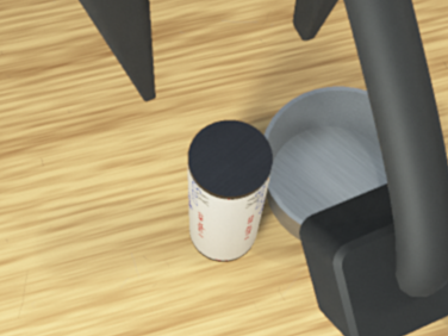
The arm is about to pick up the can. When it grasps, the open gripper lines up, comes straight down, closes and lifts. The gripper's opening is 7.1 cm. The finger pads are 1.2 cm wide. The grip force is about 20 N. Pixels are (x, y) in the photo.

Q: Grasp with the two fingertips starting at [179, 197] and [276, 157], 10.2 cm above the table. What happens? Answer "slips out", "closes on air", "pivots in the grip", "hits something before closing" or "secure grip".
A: secure grip
